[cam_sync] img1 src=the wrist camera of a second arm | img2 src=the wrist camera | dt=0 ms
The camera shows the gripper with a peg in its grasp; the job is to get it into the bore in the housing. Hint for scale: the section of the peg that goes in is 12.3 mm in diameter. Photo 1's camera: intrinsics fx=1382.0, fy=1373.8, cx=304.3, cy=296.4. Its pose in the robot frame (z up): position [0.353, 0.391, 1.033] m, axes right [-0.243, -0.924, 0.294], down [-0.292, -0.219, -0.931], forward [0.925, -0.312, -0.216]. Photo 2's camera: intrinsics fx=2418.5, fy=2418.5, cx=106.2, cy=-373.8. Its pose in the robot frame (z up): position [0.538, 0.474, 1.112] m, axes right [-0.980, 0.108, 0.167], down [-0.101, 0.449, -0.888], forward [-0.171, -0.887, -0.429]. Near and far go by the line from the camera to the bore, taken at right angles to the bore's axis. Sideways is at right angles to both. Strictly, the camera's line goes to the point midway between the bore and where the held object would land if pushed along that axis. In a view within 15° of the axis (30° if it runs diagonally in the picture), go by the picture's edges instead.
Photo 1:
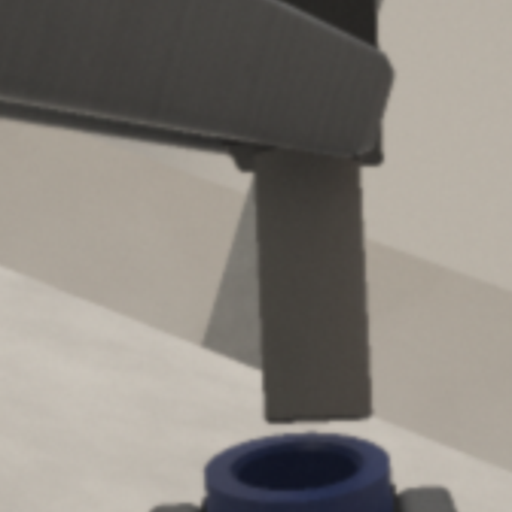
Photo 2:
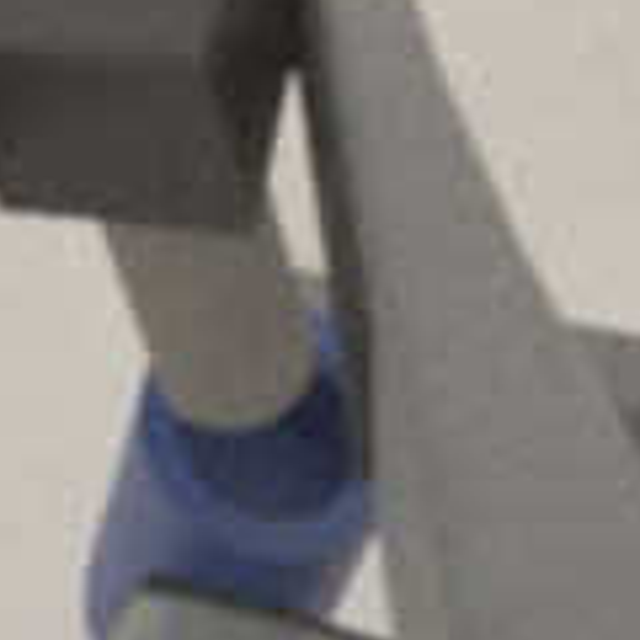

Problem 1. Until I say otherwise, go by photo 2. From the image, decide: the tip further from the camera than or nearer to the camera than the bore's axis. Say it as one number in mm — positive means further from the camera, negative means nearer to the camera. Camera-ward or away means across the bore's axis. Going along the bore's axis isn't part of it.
1.9

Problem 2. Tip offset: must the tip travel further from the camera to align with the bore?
No

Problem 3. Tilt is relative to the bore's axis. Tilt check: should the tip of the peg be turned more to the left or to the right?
left

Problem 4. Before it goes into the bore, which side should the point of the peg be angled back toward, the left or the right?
It should be angled back toward the left.

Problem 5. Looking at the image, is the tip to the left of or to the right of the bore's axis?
Left

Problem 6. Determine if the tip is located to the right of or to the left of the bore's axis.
Left
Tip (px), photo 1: (318, 422)
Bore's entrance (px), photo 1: (296, 464)
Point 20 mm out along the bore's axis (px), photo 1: (285, 290)
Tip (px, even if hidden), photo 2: (235, 359)
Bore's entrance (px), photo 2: (272, 424)
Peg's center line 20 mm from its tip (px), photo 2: (185, 206)
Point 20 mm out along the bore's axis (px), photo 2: (323, 296)
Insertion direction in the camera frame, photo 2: [-0.13, 0.68, 0.72]
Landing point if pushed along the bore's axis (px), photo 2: (227, 380)
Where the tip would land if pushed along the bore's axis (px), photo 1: (320, 450)
